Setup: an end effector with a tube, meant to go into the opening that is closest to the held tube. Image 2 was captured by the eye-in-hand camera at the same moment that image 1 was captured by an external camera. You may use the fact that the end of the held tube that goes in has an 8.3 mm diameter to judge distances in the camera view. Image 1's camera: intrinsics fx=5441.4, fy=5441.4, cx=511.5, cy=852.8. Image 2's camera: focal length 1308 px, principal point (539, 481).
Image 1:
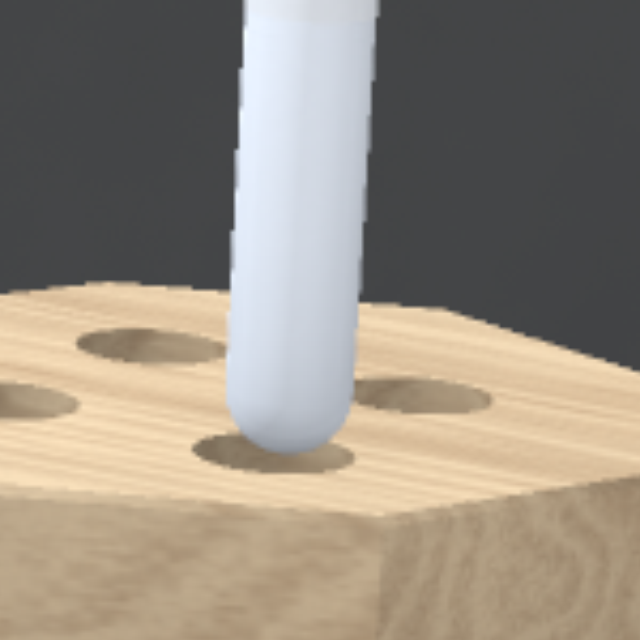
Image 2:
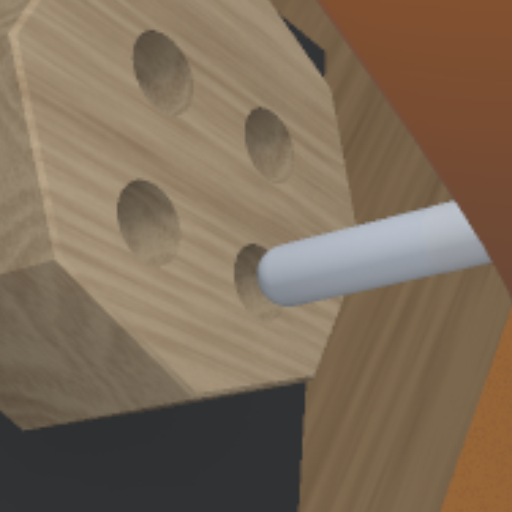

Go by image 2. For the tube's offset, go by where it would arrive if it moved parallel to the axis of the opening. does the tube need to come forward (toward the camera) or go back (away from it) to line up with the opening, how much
forward, 1 mm
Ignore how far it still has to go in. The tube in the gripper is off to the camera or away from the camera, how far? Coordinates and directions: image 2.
Away from the camera, 1 mm.
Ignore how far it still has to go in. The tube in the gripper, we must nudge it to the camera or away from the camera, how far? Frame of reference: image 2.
To the camera, 1 mm.
